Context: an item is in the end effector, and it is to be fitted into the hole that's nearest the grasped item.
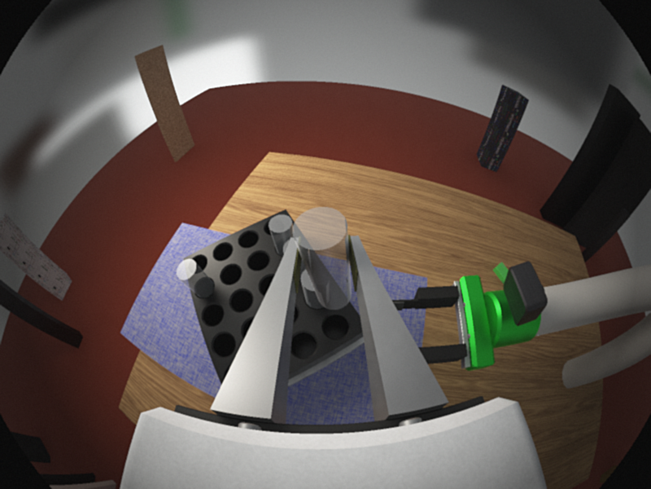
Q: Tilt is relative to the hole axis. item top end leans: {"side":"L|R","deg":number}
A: {"side":"L","deg":6}
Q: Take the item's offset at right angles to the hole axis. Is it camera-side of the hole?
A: No.
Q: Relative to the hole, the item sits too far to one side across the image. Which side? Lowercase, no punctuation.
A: left
